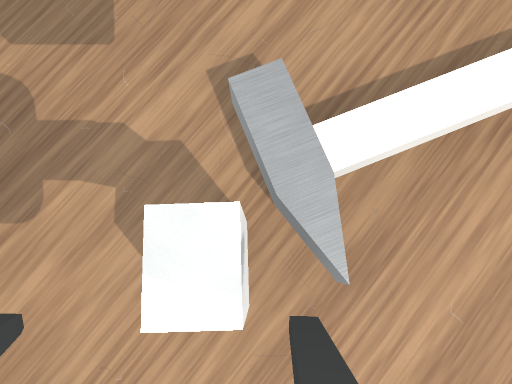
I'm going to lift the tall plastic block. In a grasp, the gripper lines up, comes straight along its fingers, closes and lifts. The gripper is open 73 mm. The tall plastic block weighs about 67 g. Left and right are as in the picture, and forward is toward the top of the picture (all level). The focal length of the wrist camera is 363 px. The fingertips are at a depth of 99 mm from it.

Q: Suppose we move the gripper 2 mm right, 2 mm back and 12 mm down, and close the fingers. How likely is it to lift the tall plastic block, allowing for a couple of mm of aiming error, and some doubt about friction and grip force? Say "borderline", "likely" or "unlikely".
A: borderline

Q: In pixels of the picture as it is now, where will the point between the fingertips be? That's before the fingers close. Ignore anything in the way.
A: [172, 322]

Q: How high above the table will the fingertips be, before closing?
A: 61 mm

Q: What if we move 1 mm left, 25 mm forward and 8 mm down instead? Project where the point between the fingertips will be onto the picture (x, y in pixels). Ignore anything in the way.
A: [164, 230]

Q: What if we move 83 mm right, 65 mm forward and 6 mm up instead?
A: [450, 89]

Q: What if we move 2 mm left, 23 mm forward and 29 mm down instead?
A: [177, 243]

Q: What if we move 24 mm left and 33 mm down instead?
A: [115, 307]

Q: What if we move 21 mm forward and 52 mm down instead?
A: [192, 250]
